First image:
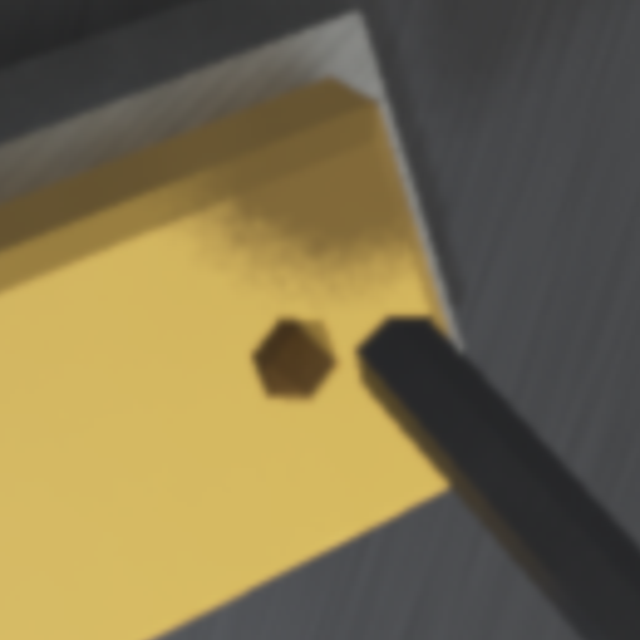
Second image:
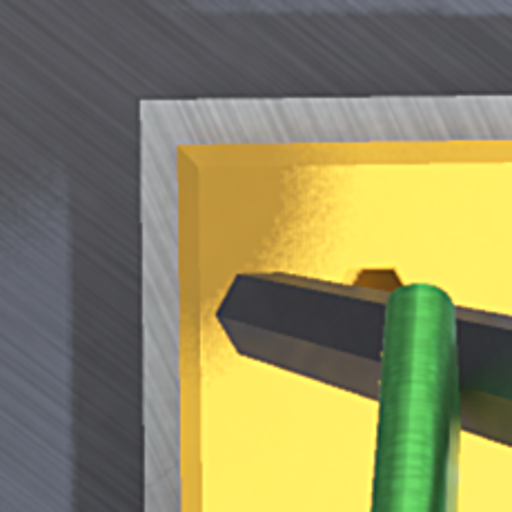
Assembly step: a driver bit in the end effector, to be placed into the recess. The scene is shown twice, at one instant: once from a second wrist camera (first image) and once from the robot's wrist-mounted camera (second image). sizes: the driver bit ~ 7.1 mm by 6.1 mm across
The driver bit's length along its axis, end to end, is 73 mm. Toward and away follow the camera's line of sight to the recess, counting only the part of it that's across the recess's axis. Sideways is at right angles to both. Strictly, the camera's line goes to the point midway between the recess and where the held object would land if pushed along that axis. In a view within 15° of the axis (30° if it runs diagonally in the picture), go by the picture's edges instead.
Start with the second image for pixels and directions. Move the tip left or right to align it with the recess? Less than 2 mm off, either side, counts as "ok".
Right
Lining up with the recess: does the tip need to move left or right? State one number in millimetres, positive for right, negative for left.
8
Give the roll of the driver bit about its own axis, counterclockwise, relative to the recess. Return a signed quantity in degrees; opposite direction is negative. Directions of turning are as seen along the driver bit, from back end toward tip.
0
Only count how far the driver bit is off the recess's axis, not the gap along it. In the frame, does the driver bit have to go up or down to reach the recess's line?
It has to go down in the frame.
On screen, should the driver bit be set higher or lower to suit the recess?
lower
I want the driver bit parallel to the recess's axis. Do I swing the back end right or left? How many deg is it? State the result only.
18 deg left
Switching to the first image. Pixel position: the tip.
(392, 346)
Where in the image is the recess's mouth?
(296, 359)
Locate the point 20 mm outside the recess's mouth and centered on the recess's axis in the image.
(411, 448)
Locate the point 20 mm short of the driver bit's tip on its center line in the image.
(545, 519)
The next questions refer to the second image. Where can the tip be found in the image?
(258, 312)
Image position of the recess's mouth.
(371, 307)
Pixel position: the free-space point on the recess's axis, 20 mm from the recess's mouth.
(366, 325)
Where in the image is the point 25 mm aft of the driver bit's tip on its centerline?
(356, 338)
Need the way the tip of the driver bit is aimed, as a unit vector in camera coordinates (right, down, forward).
[-0.38, 0.02, 0.92]
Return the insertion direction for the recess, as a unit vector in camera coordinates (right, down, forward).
[-0.07, 0.02, 1.00]
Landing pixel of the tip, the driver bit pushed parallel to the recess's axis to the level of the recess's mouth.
(274, 296)
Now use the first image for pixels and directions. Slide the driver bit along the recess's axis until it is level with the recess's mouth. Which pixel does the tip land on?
(276, 264)
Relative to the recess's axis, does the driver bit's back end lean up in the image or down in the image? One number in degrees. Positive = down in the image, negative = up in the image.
10
